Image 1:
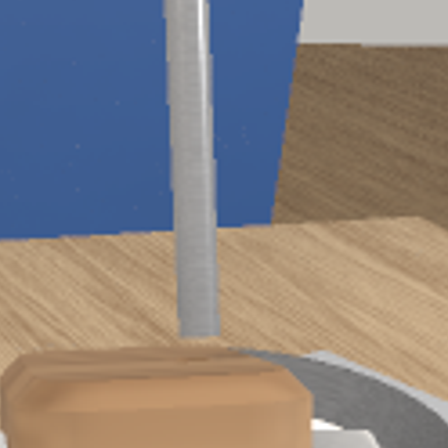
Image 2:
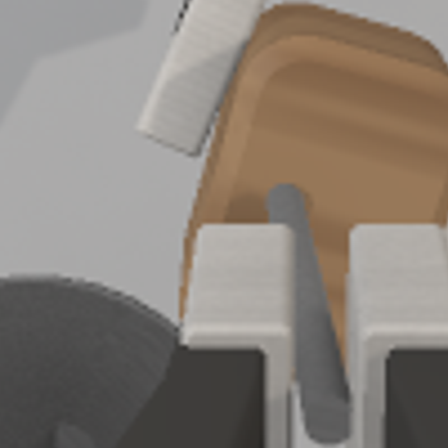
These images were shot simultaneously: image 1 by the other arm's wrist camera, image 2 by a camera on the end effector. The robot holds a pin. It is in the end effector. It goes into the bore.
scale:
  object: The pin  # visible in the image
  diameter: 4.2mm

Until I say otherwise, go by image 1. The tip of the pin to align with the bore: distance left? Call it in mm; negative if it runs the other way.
1.3
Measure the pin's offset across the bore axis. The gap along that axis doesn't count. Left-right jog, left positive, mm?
1.3 mm
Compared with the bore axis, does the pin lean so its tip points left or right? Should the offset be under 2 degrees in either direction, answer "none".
none
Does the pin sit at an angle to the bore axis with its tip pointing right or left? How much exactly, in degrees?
right, 1.2 degrees
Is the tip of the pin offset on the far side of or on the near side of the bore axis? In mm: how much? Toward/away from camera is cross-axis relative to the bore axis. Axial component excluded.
near side, 0.5 mm
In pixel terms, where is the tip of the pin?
(199, 335)
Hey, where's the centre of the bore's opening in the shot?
(187, 360)
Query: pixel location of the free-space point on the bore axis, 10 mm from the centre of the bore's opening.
(185, 259)
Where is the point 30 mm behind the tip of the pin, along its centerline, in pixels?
(187, 18)
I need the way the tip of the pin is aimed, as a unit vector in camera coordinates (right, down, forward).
[0.05, 0.97, 0.24]
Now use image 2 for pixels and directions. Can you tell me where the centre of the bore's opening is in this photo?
(291, 204)
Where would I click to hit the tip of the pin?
(284, 201)
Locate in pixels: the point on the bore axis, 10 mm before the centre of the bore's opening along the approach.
(295, 230)
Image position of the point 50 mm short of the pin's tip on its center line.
(318, 365)
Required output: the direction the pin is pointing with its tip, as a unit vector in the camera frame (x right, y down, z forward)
[-0.05, -0.37, 0.93]
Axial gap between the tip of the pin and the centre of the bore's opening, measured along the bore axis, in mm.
2.5 mm
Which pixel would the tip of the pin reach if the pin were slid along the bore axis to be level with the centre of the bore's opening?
(284, 195)
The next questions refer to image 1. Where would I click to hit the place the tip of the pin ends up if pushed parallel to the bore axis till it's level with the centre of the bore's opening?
(199, 360)
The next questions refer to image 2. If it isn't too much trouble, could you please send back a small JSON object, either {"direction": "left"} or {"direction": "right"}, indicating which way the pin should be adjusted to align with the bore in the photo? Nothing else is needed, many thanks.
{"direction": "right"}
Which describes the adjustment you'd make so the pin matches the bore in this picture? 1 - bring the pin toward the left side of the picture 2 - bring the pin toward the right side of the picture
2
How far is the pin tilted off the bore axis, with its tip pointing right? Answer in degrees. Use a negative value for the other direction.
-1.4
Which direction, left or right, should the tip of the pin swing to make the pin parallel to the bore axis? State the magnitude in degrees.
right, 1.4 degrees
